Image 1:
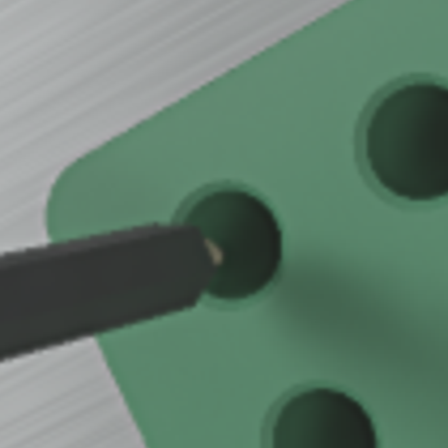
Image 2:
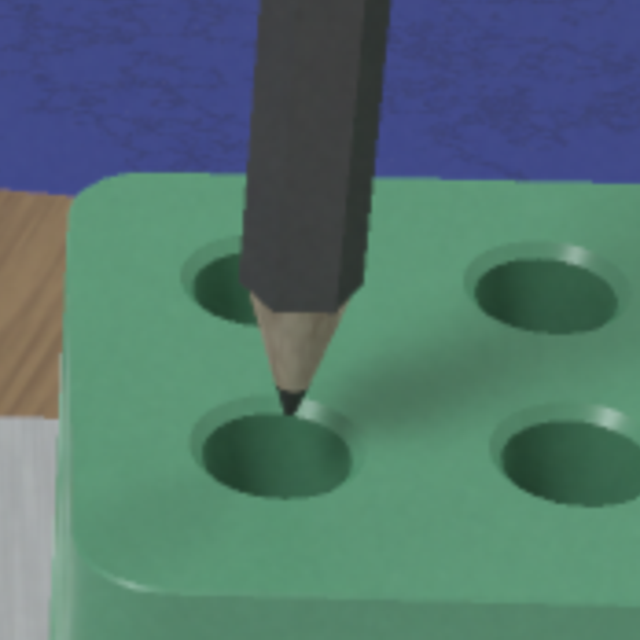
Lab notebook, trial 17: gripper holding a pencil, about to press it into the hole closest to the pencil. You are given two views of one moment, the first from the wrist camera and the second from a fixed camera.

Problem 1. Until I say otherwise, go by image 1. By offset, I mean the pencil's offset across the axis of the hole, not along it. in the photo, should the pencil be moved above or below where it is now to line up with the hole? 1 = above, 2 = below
1
